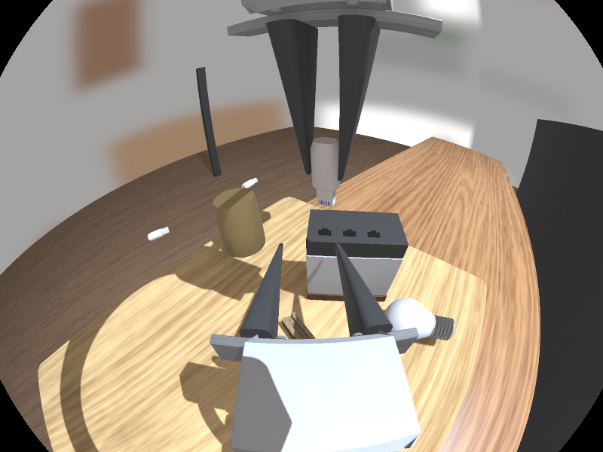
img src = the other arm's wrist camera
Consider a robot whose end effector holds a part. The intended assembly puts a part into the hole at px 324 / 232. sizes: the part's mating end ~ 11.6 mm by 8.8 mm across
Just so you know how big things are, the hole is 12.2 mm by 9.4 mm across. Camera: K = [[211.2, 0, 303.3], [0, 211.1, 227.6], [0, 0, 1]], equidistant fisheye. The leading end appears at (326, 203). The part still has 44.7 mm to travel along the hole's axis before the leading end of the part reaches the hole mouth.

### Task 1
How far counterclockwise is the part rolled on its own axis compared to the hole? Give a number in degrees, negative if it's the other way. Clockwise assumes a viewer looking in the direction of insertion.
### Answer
-17

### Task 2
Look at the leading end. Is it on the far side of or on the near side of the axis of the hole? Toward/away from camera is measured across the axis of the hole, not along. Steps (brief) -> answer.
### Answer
Leading end at (326, 203), hole at (324, 232)
Gap along the axis ≈ 44.7 mm
Pushed straight in, it lands at (324, 246)
Its miss has a component of 13.5 px to the near side
Scale that way ≈ 0.8 px/mm
Offset = 13.5 / 0.8 = 16.9 mm
Answer: near side
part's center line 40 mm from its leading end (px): (325, 150)
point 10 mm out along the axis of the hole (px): (325, 224)
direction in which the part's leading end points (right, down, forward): [0.07, 0.72, 0.68]
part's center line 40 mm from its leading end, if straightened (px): (327, 150)
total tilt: 2 deg
